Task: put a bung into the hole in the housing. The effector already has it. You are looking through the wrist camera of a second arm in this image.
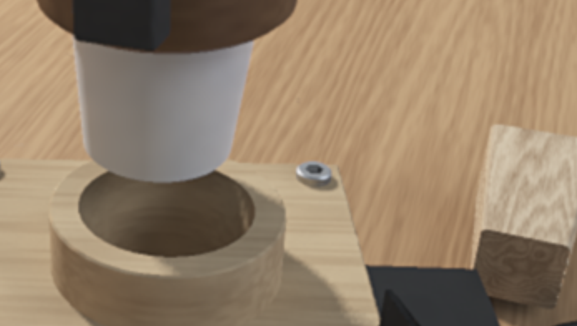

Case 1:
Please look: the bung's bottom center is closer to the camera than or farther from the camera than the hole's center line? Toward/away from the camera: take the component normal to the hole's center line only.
Farther

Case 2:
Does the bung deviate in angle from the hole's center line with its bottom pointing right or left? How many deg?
Left, 1 degree

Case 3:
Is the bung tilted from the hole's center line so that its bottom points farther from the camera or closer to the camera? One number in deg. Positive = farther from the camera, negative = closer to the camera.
2

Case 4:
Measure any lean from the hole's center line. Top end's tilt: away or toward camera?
toward

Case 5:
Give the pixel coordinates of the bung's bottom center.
[156, 141]

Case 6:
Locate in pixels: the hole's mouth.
[165, 205]

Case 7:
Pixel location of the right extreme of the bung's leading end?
[231, 144]

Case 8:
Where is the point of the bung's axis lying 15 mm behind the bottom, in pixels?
[160, 66]

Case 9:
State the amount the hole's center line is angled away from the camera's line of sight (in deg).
56 degrees

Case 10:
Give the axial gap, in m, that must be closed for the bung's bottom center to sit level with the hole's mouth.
0.009 m

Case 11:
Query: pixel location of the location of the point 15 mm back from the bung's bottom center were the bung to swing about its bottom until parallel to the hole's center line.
[158, 65]

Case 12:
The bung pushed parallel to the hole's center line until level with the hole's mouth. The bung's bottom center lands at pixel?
[155, 182]
